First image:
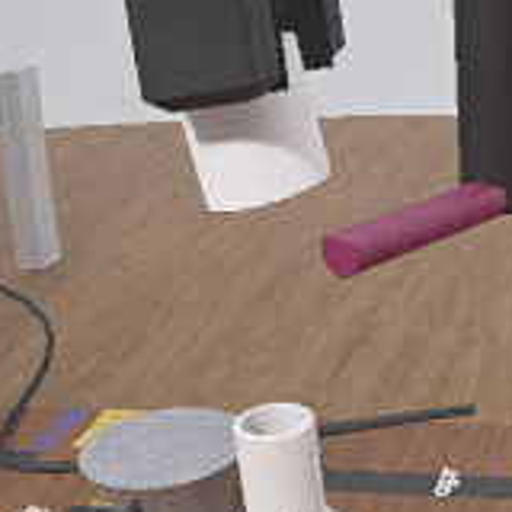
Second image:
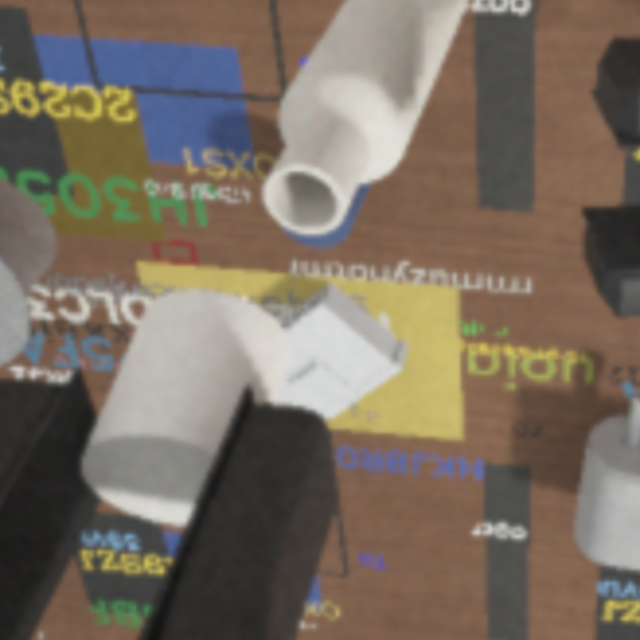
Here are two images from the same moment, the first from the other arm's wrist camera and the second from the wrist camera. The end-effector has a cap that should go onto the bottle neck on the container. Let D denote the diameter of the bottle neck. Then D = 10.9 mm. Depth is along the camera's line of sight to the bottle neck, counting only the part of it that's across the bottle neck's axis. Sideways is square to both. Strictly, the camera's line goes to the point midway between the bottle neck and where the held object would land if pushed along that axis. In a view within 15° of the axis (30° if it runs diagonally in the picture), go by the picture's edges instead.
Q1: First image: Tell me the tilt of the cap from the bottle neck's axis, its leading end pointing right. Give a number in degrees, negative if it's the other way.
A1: 11
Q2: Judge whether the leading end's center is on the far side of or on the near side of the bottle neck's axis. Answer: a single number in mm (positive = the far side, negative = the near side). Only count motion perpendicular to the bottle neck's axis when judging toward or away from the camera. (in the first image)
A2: -1.2
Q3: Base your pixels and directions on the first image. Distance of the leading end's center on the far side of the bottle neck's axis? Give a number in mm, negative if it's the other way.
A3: -1.2
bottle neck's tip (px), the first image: (273, 420)
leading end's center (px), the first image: (269, 190)
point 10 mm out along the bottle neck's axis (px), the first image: (264, 350)
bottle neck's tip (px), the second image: (303, 200)
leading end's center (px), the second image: (217, 336)
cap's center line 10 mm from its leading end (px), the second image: (190, 414)
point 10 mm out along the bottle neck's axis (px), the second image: (280, 244)
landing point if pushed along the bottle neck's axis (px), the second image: (302, 182)
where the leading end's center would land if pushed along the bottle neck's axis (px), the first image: (294, 421)
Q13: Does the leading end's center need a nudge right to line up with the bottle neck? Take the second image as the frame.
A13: yes
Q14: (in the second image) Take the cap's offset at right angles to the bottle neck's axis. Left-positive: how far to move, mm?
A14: -1.3 mm
